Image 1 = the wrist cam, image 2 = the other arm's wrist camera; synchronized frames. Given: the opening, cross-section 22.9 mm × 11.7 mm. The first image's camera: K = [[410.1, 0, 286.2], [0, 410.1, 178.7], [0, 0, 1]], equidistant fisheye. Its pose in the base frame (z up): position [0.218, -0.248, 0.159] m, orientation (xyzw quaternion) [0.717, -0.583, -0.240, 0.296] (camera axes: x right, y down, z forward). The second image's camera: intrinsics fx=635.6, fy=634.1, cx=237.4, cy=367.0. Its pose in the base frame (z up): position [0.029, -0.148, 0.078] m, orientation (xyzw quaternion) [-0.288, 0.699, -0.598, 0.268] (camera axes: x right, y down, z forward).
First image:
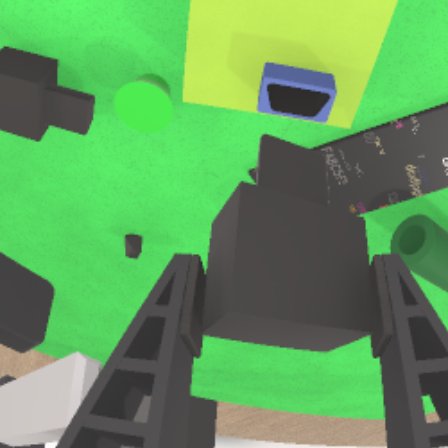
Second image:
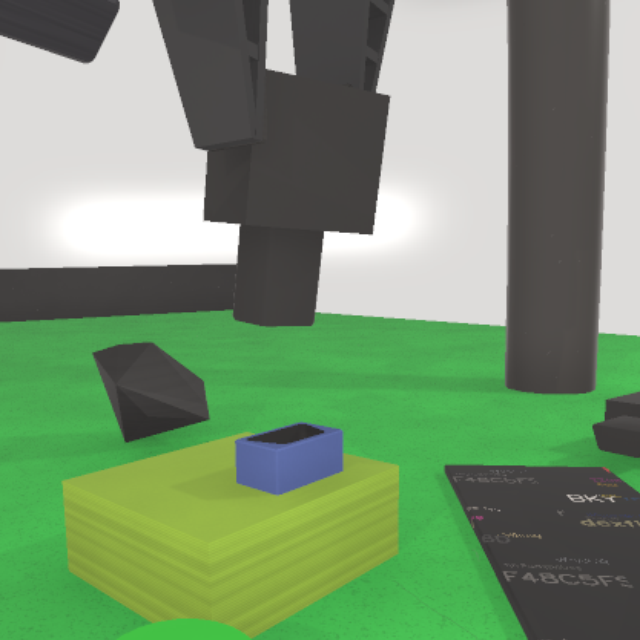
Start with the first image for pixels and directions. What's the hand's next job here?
Tilt the grasped insert's tail end 8.1° to the near side, pivoting on its tip. Roll it 15.4° counterclockwise, as seen from its tail end. Move the grasped insert 3.1 mm right and 1.0 mm to the far side. Then guide it straight in.
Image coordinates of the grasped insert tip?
[288, 153]
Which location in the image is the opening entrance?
[296, 101]
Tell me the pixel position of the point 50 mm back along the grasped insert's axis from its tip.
[286, 315]
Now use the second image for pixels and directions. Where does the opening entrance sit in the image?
[290, 434]
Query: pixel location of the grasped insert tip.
[278, 322]
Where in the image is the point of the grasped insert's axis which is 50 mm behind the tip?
[298, 112]
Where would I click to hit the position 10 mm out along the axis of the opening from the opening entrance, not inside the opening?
[289, 396]
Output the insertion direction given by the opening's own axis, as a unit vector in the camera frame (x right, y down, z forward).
[0.03, 0.99, 0.14]
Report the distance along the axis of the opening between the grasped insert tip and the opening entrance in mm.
29.5 mm
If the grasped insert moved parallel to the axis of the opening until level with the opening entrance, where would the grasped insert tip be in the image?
[280, 436]
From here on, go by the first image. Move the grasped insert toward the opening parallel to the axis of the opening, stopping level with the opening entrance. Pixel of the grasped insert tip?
[287, 99]
